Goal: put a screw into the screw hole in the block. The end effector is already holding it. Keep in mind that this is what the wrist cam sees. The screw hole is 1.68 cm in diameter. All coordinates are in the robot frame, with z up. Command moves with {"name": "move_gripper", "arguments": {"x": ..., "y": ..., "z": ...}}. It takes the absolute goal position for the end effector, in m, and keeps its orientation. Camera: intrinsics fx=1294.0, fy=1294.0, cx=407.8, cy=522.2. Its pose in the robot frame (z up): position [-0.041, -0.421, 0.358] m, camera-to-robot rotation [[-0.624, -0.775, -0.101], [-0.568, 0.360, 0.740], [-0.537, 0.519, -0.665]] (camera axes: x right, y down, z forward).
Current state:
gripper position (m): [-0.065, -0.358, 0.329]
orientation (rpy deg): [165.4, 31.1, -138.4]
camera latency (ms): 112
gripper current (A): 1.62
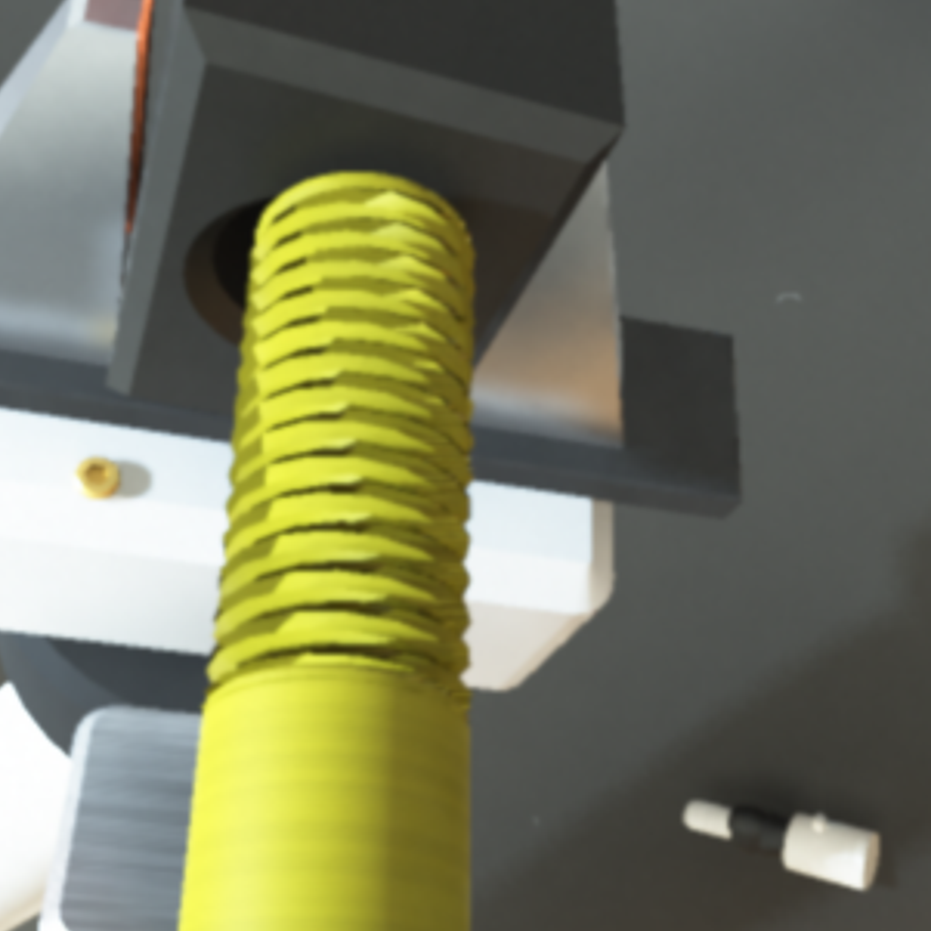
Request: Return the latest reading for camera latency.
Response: 112 ms
